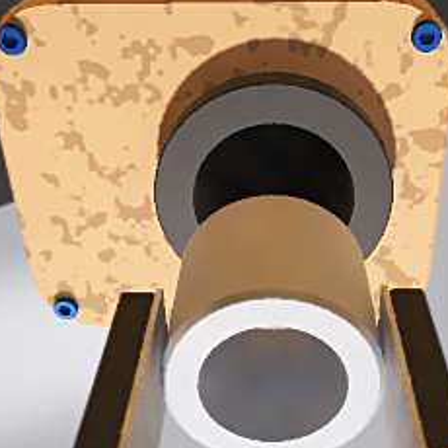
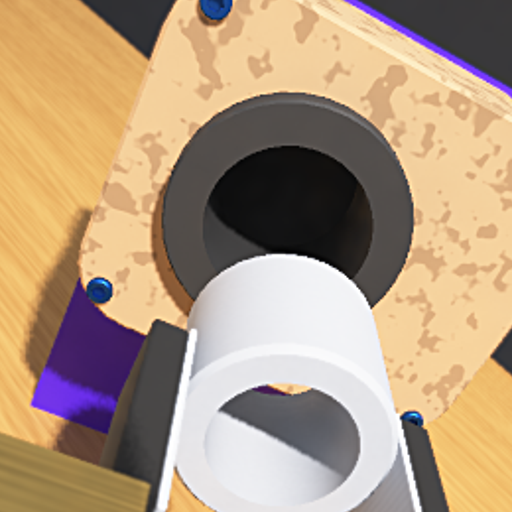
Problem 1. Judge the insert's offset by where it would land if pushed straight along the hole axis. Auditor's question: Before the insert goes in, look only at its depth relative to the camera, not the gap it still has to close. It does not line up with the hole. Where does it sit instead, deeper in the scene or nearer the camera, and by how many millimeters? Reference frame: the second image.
Deeper in the scene, 2.9 mm

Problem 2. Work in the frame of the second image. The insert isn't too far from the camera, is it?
Yes, it is.

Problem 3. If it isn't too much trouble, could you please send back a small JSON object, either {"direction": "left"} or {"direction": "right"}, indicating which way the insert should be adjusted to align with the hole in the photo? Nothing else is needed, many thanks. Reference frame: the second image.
{"direction": "right"}
